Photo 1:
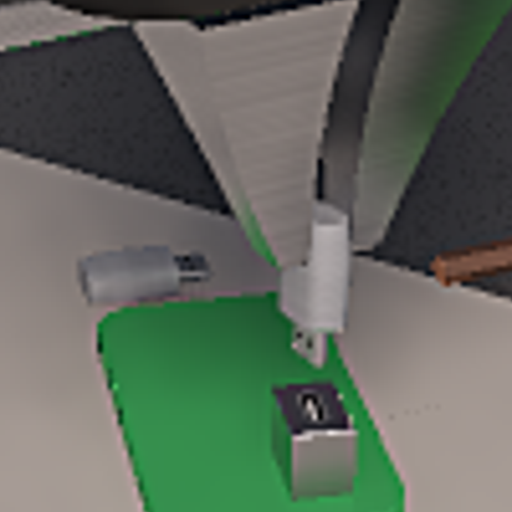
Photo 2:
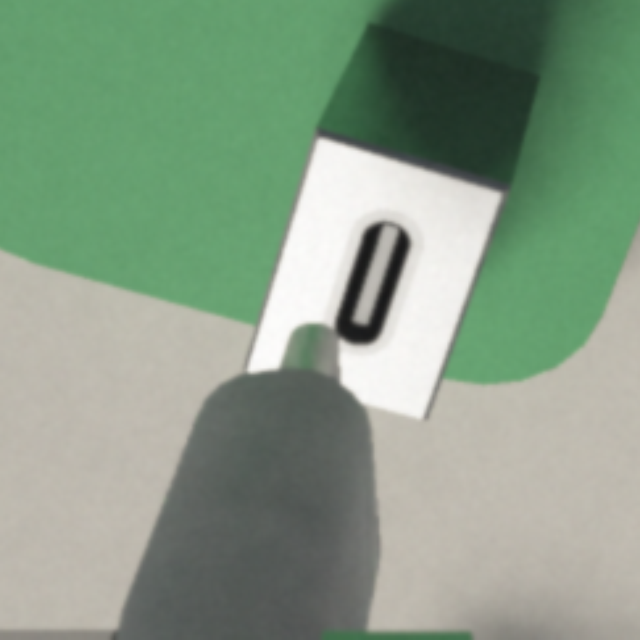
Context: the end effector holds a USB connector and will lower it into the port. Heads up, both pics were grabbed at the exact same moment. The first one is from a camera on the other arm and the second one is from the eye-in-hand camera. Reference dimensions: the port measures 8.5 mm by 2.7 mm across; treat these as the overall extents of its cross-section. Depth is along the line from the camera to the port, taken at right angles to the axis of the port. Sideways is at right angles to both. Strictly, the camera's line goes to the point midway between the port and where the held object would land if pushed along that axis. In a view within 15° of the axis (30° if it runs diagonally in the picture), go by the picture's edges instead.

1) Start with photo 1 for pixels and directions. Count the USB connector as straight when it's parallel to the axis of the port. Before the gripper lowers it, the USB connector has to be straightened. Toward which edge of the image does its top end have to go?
Left

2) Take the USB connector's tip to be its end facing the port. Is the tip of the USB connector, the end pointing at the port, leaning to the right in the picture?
No

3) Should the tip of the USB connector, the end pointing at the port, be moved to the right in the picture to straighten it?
Yes

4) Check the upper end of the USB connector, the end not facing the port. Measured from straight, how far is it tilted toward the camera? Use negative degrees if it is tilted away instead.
-5°

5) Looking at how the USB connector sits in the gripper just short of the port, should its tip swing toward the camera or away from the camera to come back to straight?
Its tip should swing 5° away from the camera.

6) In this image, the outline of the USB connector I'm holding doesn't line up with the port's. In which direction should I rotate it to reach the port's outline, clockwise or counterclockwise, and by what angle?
Clockwise, 19°.

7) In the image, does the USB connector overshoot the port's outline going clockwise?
No.

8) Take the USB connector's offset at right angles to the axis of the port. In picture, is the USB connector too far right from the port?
No
